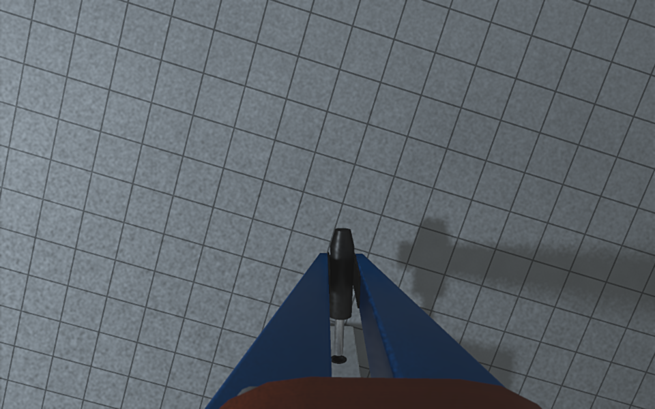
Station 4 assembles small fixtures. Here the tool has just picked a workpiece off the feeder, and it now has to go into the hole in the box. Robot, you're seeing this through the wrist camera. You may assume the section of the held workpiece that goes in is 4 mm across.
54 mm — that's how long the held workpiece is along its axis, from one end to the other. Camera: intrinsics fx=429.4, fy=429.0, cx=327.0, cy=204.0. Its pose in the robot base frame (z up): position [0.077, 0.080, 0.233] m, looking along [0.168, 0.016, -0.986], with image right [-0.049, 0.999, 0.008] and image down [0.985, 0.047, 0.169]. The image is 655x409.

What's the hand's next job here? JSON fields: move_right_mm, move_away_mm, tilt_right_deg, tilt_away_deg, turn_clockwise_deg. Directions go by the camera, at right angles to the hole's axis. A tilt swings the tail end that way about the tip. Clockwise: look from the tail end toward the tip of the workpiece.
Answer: {"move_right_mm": 0.1, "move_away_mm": 0.1, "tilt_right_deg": 0, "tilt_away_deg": 0, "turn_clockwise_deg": 0}
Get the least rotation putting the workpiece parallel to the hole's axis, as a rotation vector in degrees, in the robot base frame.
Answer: [0, 0, 0]
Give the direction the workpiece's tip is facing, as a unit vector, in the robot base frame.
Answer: [1.00, 0.02, 0.00]
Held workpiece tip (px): (338, 354)
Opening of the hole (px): (338, 359)
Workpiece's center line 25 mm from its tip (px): (340, 298)
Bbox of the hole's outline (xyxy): [332, 356, 343, 362]
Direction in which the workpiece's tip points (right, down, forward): [-0.03, 0.99, 0.17]
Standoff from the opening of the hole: 2.2 mm
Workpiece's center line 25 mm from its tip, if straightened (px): (339, 298)
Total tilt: 0.4°
